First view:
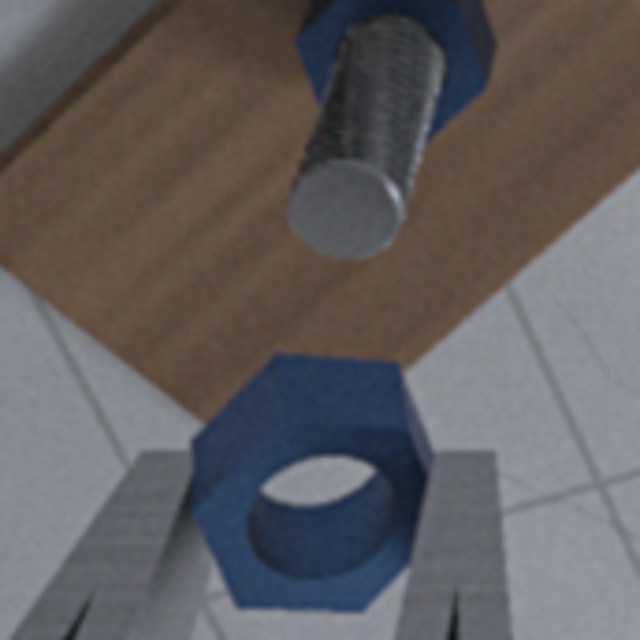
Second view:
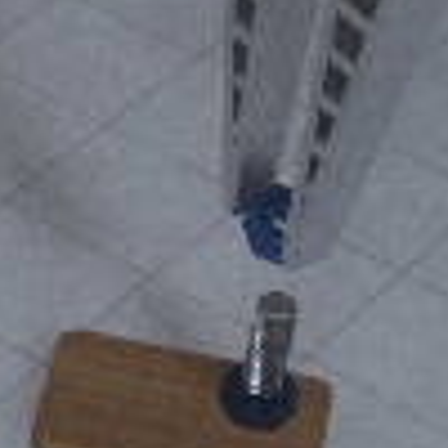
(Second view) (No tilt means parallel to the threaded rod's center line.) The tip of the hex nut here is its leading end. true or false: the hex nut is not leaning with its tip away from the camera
false
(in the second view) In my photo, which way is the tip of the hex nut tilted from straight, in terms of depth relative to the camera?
Away from the camera
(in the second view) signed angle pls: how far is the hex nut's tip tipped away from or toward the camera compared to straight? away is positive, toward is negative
+9.9°
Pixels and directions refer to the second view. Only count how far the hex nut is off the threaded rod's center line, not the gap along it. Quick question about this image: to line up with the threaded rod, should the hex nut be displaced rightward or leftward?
It should be displaced rightward.
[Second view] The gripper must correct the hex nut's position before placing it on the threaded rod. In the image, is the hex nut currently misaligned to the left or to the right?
To the left
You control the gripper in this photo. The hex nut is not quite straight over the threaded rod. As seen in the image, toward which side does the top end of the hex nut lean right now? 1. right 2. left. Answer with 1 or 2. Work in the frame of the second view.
1
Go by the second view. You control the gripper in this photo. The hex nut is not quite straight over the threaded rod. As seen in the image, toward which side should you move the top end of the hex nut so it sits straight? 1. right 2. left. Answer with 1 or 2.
2
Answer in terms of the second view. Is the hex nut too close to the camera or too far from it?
Too close
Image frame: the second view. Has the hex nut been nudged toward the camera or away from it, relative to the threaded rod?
Toward it
